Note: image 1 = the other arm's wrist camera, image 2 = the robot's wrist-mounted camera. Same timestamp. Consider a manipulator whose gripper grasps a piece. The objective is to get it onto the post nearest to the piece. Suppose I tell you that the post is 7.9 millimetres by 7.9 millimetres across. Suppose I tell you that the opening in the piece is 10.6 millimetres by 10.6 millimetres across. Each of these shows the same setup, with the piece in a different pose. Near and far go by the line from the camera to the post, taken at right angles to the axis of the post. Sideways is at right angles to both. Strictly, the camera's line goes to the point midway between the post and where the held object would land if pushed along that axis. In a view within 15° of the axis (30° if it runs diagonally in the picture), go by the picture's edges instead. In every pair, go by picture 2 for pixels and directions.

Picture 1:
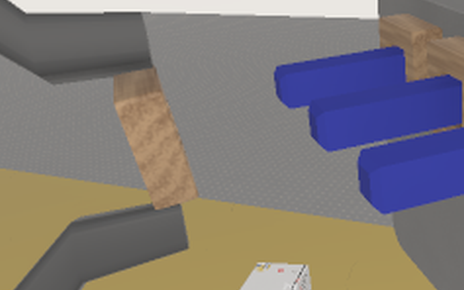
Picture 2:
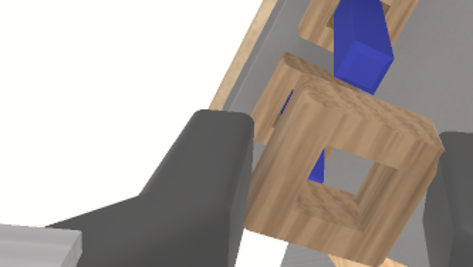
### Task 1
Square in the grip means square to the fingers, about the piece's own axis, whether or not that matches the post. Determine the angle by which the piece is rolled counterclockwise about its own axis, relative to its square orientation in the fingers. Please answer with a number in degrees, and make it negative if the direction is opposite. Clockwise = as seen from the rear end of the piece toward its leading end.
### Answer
-20.5
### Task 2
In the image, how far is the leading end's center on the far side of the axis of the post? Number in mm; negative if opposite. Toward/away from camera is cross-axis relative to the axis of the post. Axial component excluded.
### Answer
1.4
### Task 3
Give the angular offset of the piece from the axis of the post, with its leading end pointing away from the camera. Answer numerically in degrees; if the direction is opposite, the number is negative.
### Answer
-4.6
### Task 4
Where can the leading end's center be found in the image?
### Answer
[338, 154]

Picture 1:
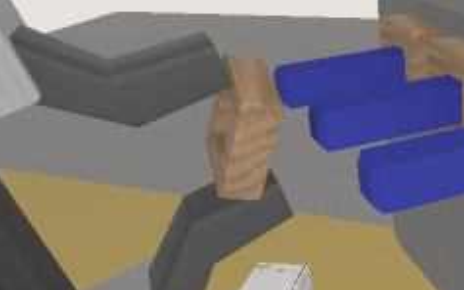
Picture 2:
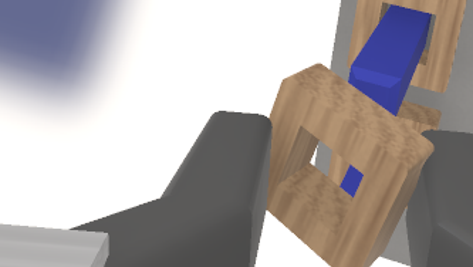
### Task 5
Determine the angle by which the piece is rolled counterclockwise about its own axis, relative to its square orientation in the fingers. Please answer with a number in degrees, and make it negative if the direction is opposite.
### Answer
-16.4
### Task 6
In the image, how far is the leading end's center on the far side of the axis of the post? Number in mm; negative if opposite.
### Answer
4.6
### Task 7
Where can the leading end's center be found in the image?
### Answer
[350, 157]
